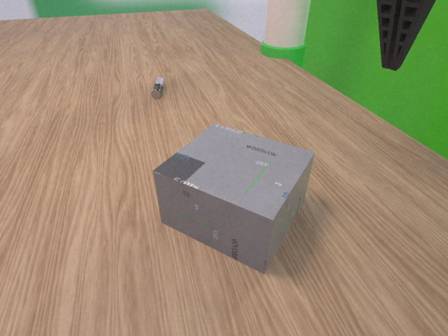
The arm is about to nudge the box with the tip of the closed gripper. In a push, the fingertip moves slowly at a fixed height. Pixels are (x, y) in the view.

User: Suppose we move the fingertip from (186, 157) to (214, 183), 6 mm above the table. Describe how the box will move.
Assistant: It slides along with almost no turn.
